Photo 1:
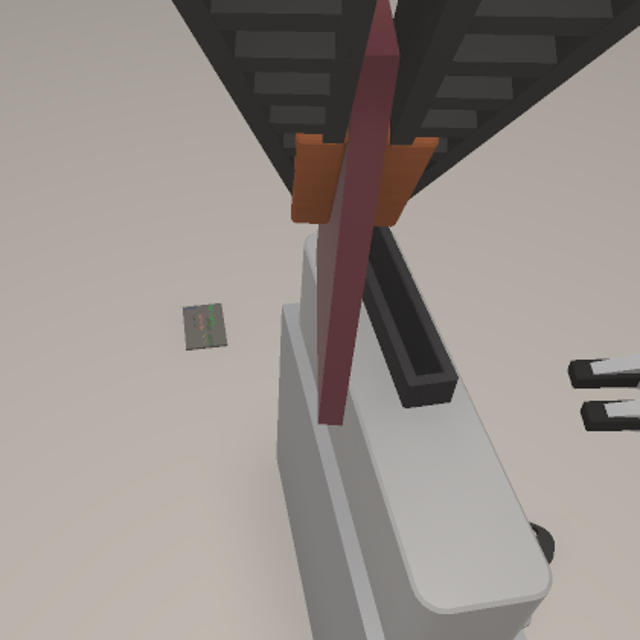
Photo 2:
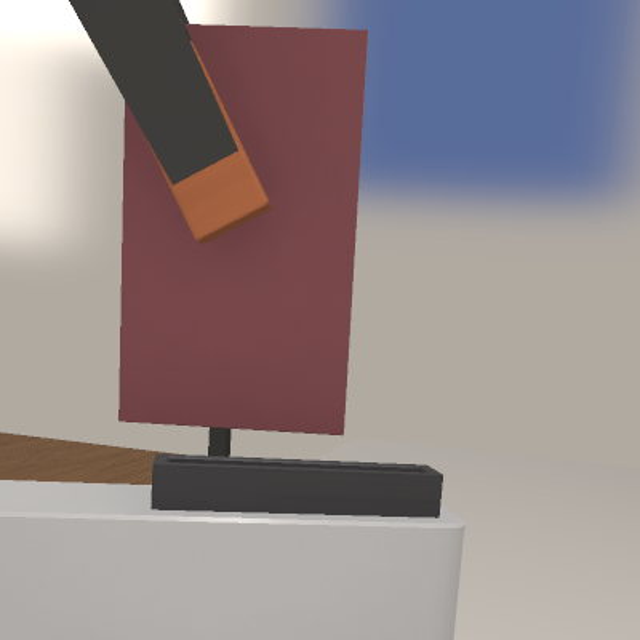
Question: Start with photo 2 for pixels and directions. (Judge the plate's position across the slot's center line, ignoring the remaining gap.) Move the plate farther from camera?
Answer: No
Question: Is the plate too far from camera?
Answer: Yes
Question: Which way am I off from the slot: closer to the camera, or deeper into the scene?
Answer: Deeper into the scene.
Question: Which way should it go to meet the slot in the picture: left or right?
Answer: Right
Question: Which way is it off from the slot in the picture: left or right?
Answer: Left
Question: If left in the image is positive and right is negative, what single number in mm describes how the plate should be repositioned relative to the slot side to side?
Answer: -17.2 mm
